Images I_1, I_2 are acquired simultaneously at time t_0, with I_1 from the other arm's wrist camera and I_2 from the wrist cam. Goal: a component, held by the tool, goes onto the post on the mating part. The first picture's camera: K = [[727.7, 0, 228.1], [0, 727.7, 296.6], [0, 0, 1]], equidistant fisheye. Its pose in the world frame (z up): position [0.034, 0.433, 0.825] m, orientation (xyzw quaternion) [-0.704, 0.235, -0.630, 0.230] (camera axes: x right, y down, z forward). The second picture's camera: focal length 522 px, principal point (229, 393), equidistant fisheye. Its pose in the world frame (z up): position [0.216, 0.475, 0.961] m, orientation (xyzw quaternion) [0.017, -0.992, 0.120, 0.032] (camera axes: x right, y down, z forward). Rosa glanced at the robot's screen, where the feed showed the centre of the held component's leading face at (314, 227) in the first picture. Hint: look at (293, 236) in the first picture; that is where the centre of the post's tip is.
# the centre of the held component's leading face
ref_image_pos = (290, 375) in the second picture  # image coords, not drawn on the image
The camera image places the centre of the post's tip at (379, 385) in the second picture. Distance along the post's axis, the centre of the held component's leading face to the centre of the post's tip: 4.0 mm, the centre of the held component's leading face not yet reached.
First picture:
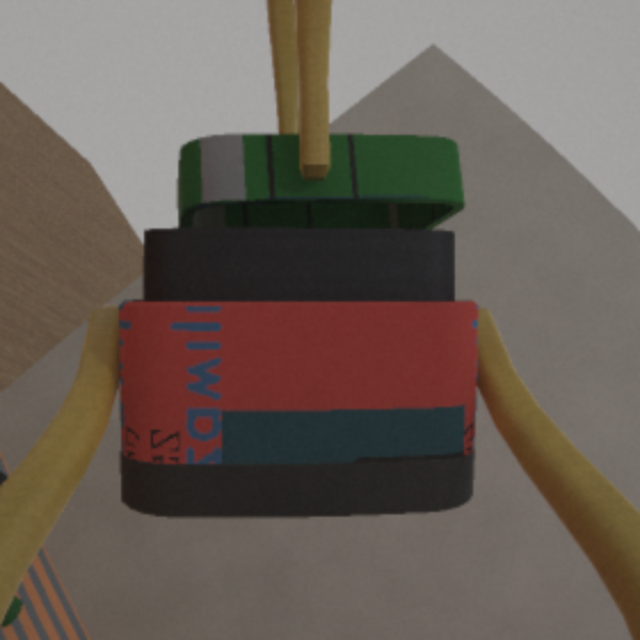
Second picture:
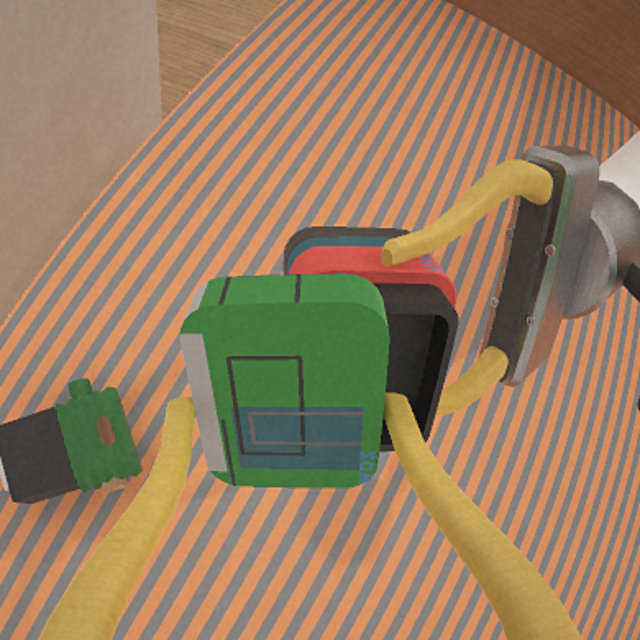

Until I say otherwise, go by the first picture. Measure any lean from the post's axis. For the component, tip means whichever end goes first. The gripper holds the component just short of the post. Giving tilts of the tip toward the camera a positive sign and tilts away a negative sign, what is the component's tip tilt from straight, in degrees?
+8°
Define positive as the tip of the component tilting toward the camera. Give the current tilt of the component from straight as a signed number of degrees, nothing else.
8
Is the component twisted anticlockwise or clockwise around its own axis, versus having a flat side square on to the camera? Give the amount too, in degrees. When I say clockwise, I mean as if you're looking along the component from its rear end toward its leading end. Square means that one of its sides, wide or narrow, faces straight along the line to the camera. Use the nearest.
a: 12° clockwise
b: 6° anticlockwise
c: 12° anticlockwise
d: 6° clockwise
c
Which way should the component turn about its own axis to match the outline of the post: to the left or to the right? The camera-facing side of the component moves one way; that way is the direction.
left
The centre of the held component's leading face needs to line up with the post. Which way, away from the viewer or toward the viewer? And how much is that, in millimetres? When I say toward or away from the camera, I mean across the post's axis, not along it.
26 mm toward
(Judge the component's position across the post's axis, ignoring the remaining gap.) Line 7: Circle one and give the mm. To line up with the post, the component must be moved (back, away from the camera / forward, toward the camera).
Forward, toward the camera, 26 mm
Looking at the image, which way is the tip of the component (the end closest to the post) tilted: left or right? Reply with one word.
right
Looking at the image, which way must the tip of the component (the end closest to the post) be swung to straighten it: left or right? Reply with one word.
left
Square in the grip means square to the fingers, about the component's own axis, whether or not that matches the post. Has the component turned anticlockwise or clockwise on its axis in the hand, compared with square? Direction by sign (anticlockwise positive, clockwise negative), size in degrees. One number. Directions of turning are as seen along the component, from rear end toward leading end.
5
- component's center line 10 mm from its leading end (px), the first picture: (311, 183)
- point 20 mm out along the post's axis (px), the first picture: (292, 129)
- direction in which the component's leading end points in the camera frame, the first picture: [0.04, 0.99, -0.13]
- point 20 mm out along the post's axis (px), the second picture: (396, 433)
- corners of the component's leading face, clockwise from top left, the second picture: (185, 277), (385, 272), (372, 453), (218, 452)
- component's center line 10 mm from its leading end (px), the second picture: (288, 400)
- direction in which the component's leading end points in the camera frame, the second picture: [0.14, -0.64, 0.75]
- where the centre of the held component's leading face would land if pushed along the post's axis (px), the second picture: (289, 366)
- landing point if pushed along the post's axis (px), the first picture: (314, 245)
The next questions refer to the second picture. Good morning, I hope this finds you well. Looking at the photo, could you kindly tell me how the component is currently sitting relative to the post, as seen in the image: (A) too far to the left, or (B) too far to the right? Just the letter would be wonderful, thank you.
A
